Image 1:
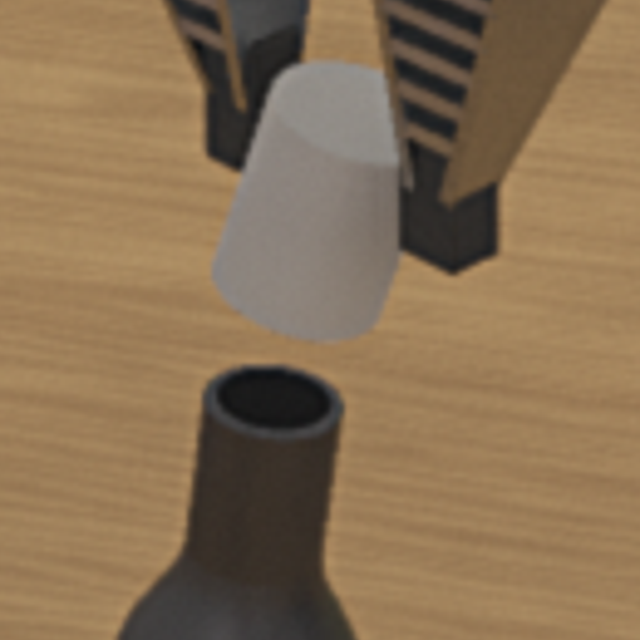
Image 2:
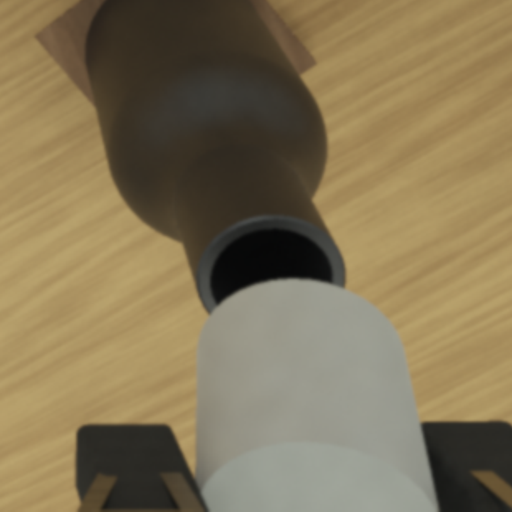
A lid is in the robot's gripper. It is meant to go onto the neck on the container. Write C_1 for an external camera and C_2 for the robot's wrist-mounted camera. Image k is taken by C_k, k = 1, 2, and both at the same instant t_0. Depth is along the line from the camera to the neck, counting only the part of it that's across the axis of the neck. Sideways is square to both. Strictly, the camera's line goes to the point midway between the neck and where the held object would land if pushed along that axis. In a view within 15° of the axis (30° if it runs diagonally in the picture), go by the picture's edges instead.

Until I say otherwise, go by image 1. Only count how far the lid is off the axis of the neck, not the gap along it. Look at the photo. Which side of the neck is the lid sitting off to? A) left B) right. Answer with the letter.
B
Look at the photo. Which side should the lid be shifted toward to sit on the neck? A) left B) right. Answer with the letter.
A
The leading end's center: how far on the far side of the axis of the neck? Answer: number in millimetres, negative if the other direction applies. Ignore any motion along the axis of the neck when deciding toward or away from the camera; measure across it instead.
+0.7
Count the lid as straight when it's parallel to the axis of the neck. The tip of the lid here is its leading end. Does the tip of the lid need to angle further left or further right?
Further right
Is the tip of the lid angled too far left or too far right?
Too far left
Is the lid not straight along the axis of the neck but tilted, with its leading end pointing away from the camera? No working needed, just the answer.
yes
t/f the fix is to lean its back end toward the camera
false
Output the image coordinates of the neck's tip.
[273, 399]
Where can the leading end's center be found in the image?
[295, 290]
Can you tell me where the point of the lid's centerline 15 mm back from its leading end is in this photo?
[336, 174]
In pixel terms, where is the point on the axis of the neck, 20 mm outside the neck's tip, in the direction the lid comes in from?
[295, 237]
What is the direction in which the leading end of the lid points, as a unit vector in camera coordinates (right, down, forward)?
[-0.16, 0.75, 0.65]
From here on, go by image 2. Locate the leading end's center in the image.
[298, 358]
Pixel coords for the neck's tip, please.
[270, 280]
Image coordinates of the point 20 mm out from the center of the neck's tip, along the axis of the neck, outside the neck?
[317, 390]
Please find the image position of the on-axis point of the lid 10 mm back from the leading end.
[305, 427]
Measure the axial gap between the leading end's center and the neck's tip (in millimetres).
13.2 mm
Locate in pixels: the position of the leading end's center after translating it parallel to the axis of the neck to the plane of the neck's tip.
[269, 289]
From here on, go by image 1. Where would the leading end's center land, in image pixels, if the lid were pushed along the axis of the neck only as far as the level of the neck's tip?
[281, 396]
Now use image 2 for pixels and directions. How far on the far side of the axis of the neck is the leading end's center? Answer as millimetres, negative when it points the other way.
+0.9
